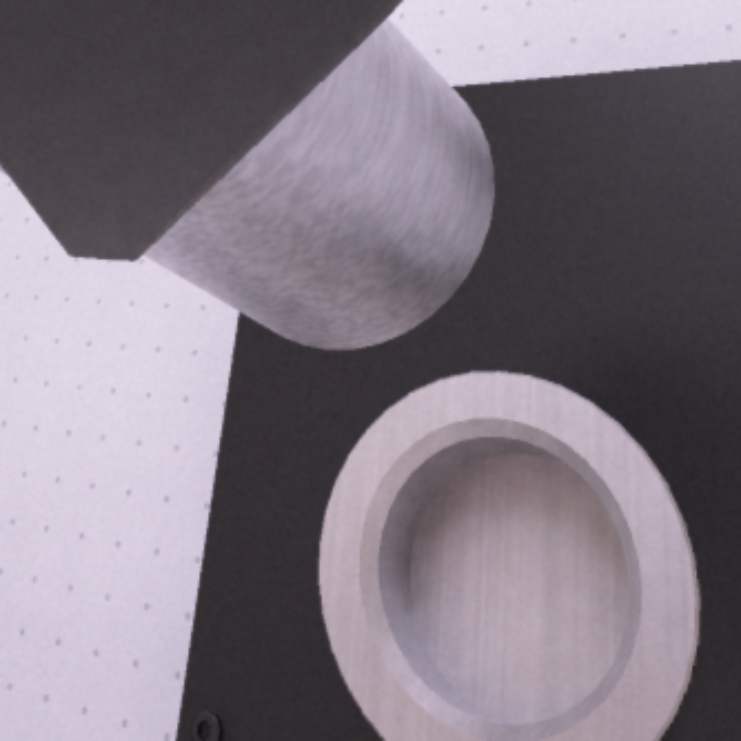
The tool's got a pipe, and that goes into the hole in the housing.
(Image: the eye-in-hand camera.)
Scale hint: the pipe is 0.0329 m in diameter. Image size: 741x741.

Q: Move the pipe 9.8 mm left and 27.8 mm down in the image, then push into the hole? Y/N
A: Yes. It's already straight, so go ahead.
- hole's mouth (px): (490, 569)
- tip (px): (348, 197)
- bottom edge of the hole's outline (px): (514, 723)
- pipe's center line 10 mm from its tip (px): (305, 162)
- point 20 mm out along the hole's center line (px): (429, 542)
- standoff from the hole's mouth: 55.3 mm
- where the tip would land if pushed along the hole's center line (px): (523, 341)
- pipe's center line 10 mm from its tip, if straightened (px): (306, 162)
